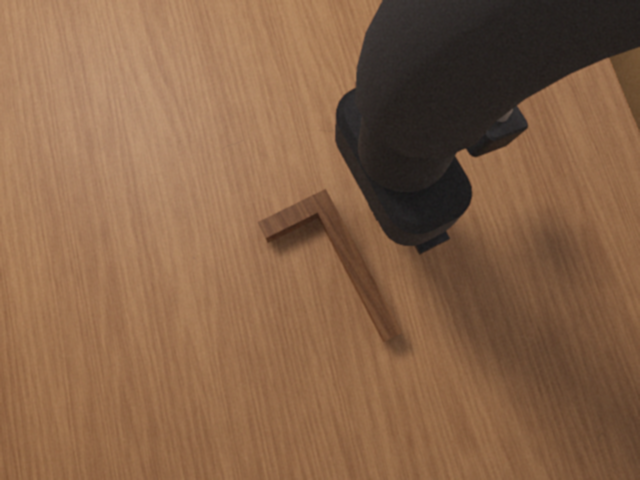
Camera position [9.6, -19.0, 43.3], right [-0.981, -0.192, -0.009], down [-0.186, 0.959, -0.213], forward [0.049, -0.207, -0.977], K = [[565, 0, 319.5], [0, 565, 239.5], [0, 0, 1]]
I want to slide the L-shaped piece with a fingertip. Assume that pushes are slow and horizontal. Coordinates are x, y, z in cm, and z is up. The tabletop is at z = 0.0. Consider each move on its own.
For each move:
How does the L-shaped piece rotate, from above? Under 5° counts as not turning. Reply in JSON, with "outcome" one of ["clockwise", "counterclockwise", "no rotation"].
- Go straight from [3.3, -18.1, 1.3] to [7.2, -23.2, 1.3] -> {"outcome": "no rotation"}
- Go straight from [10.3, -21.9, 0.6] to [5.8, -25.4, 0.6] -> {"outcome": "counterclockwise"}
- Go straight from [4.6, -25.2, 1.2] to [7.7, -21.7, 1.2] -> {"outcome": "clockwise"}
